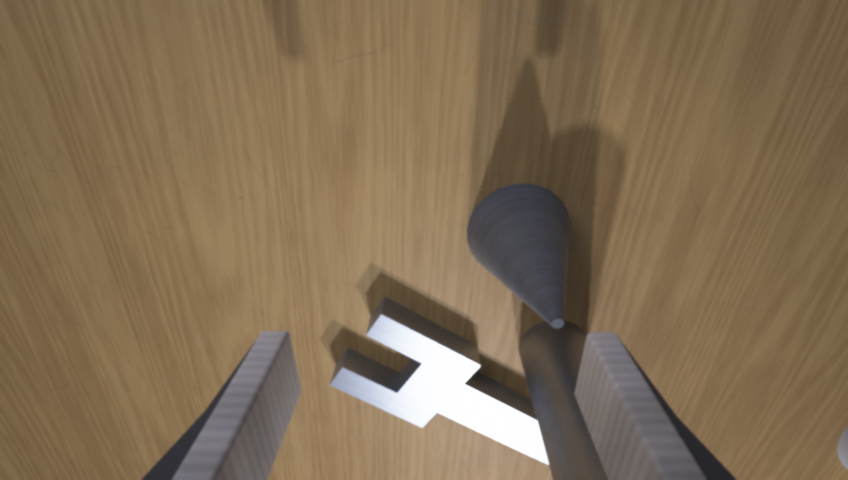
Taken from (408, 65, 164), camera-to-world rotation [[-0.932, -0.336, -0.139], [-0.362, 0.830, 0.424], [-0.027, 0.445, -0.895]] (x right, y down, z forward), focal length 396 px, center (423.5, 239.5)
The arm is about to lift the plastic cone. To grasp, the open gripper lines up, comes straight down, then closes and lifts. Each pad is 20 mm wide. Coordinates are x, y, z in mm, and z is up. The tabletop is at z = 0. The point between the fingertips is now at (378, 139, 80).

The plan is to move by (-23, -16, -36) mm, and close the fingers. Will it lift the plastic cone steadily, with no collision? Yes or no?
Yes

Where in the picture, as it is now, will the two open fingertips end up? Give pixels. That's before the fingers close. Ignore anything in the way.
(401, 275) and (627, 276)

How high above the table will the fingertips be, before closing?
44 mm

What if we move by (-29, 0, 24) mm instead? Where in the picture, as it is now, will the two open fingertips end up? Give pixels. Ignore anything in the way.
(383, 469) and (722, 475)

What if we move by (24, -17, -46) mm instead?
(281, 216) and (502, 215)
